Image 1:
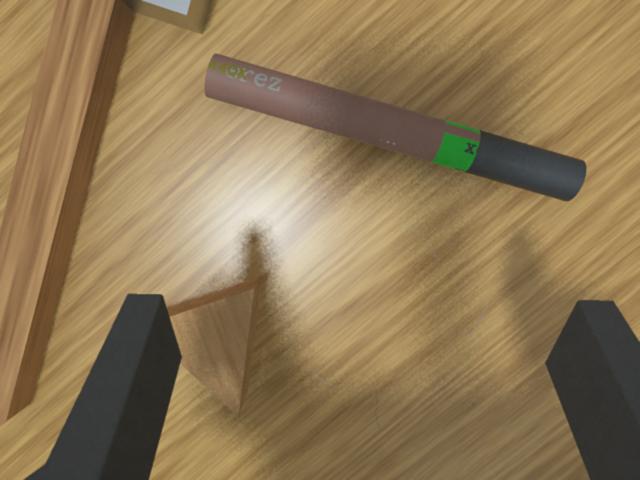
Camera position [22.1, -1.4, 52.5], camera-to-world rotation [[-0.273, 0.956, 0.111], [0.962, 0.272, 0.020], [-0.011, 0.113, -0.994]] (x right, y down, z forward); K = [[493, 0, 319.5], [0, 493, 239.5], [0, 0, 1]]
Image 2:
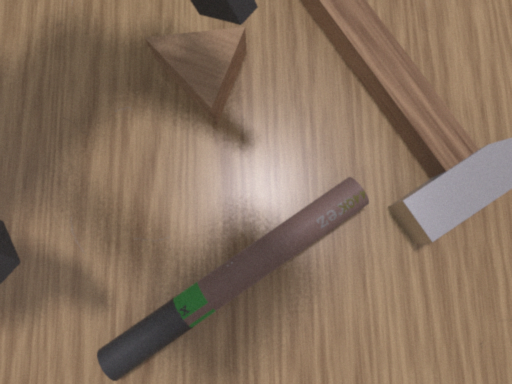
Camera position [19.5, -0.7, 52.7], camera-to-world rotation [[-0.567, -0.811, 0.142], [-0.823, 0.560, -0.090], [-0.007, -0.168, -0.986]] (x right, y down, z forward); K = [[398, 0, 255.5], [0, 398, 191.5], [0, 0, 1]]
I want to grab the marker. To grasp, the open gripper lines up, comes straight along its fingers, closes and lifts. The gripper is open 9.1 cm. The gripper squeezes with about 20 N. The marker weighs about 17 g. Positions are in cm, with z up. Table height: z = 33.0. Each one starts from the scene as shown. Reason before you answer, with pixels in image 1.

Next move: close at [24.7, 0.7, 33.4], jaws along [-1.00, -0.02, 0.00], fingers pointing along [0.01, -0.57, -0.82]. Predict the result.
Open fingertips: [330, 371] and [390, 148]
Their height above the table: 0.4 cm
Way in: a finger hits the marker at [461, 144].
Answer: A finger hits the marker on the way in.

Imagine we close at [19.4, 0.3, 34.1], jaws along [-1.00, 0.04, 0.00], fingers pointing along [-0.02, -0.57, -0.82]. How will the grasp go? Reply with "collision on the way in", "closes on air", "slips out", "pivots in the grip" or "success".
Open fingertips: [351, 241] and [432, 0]
Their height above the table: 1.1 cm
Way in: clear.
The fingers overlap it by 1.5 cm from their tips.
Width at the pads: 1.5 cm
Once gripped, the pads press on it head-on.
Weight: about 17 g
Center of mass: [394, 128]
The pads can hold that.
Answer: success

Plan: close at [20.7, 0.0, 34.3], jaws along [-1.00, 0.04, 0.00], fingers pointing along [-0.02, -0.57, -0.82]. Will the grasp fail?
Open fingertips: [334, 273] and [414, 32]
Their height above the table: 1.3 cm
Way in: clear.
The fingers overlap it by 1.2 cm from their tips.
Width at the pads: 1.5 cm
Once gripped, the pads press on it head-on.
Weight: about 17 g
Center of mass: [394, 128]
The pads can hold that.
Answer: No

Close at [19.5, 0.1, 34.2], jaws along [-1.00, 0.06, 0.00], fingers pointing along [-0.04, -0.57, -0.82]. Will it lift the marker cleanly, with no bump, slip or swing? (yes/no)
Open fingertips: [343, 241] and [430, 0]
Their height above the table: 1.2 cm
Way in: clear.
The fingers overlap it by 1.3 cm from their tips.
Width at the pads: 1.5 cm
Once gripped, the pads press on it about 5° from head-on.
Weight: about 17 g
Center of mass: [394, 128]
The pads can hold that.
Answer: yes
